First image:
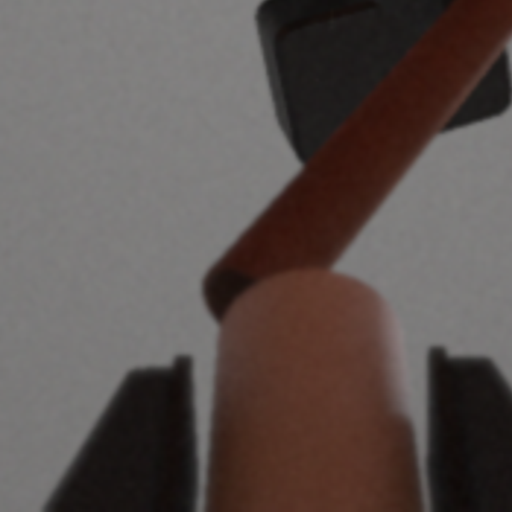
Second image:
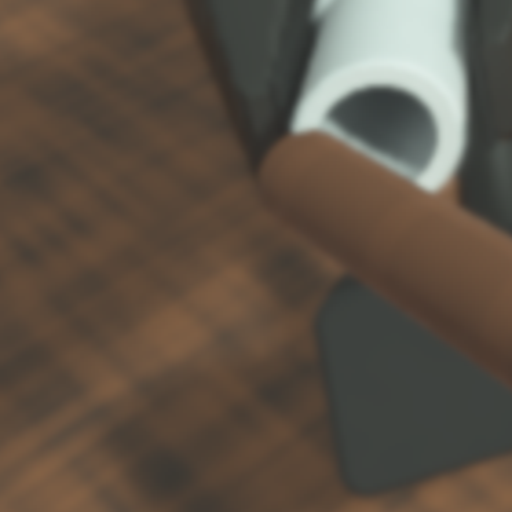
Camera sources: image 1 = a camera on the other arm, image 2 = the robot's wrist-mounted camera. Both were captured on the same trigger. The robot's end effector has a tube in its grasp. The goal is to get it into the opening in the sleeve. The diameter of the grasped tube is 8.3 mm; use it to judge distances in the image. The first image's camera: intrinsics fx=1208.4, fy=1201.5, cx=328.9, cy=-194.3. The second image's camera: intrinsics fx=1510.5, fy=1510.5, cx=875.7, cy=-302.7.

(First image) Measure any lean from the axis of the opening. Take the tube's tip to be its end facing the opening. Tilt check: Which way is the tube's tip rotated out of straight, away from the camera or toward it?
The tip is rotated 3.5° away from the camera.
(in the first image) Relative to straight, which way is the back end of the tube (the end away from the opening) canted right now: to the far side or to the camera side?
Camera side
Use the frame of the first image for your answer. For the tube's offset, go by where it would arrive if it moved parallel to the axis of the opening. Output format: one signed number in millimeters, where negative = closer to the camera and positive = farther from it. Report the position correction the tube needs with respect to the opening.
-1
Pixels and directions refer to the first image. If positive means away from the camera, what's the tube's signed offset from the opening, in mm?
+1 mm
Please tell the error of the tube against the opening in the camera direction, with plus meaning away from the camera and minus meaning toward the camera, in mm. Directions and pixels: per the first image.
+1 mm
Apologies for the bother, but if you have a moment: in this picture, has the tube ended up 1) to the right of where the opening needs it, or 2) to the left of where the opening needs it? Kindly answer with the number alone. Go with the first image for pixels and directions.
2
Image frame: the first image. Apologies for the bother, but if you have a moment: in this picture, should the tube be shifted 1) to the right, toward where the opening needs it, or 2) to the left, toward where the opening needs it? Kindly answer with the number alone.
1
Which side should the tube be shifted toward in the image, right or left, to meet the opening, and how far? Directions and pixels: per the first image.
Right, 6 mm
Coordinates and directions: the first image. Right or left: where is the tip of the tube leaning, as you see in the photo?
left
